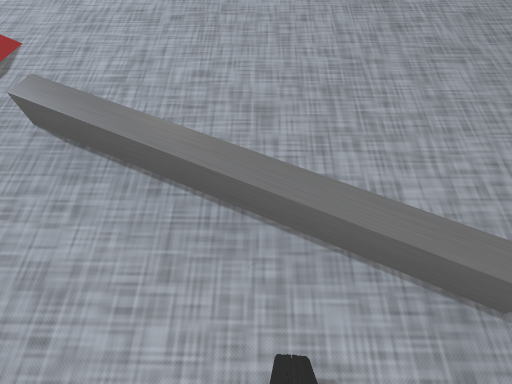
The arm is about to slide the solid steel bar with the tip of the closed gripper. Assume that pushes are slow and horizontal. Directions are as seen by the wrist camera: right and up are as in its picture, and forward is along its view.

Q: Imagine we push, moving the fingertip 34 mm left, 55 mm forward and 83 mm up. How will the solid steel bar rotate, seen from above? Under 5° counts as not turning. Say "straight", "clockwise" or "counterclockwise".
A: straight
